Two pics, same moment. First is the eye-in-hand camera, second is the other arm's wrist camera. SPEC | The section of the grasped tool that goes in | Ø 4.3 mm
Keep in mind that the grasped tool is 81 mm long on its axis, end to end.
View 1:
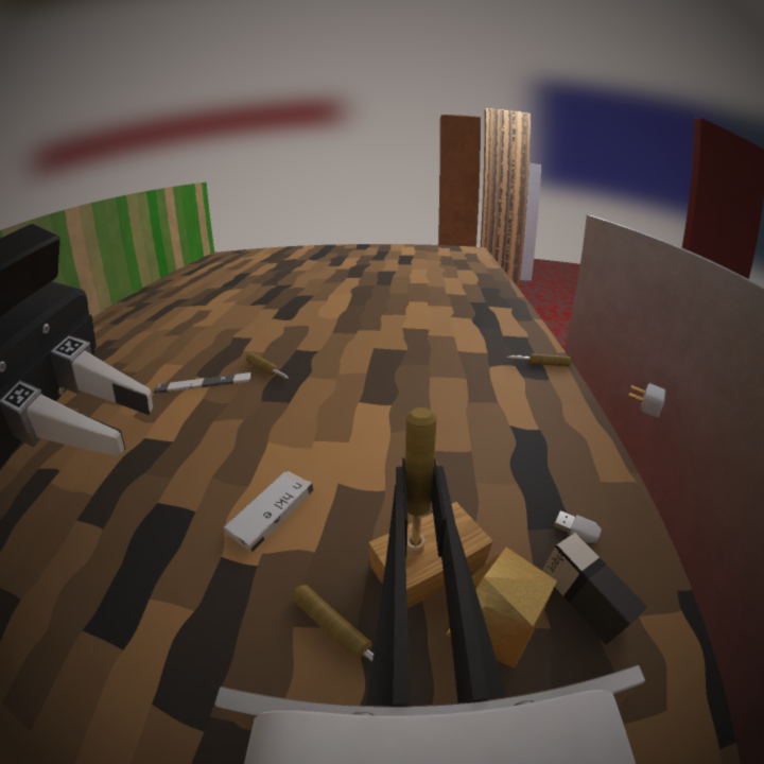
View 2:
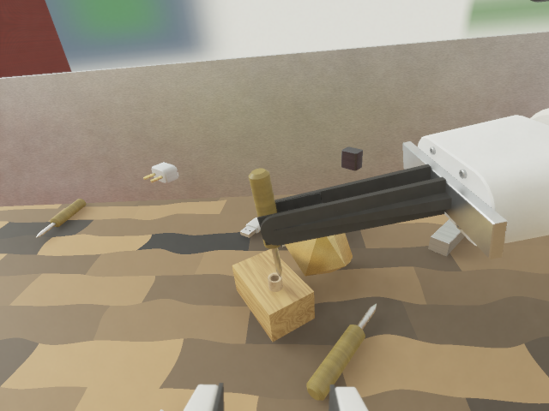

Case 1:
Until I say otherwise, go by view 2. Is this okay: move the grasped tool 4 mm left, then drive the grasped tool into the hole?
Not yet. Swing the grasped tool's rear end 5 deg right, pivoting on its bottom. Then make that move, and guide it straight in.
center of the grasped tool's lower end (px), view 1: (415, 546)
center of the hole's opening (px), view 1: (415, 540)
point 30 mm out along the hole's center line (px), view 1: (418, 504)
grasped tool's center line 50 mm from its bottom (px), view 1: (419, 473)
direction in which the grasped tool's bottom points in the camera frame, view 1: [0.02, 0.90, 0.44]
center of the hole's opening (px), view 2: (274, 277)
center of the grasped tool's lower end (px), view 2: (280, 277)
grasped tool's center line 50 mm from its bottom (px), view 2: (267, 216)
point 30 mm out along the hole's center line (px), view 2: (271, 242)
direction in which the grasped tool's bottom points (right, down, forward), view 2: [0.16, 0.85, 0.50]
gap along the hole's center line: 0 mm
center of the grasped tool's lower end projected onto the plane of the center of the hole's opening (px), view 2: (280, 277)
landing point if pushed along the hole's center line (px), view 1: (415, 546)

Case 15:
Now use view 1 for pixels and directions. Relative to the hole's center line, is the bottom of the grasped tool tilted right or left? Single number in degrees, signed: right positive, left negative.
1

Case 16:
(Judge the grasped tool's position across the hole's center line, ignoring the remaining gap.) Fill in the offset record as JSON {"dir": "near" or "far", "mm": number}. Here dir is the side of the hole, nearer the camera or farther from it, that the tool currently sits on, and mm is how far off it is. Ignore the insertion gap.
{"dir": "near", "mm": 4}
